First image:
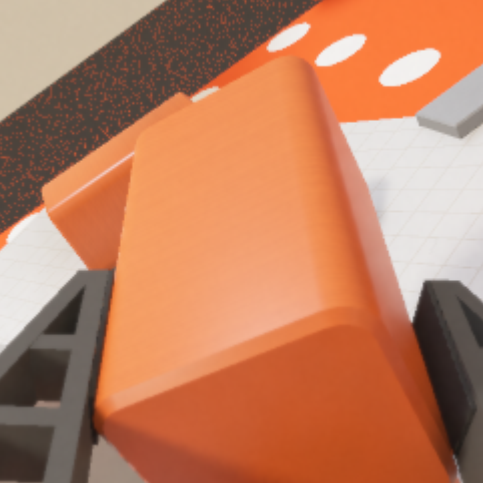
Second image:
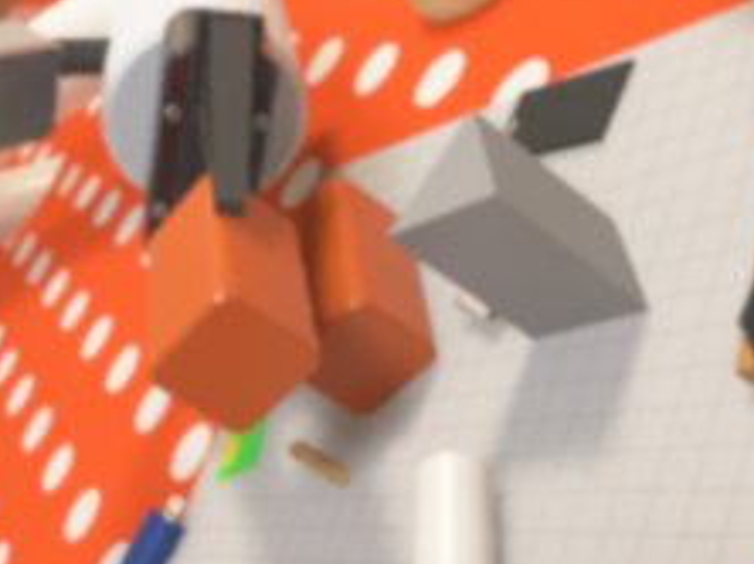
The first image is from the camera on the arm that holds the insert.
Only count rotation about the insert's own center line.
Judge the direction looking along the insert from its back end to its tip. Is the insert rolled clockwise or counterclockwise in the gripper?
counterclockwise

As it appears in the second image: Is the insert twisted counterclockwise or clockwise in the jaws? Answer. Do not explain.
clockwise

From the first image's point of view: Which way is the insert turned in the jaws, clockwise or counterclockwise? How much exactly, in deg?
31° counterclockwise
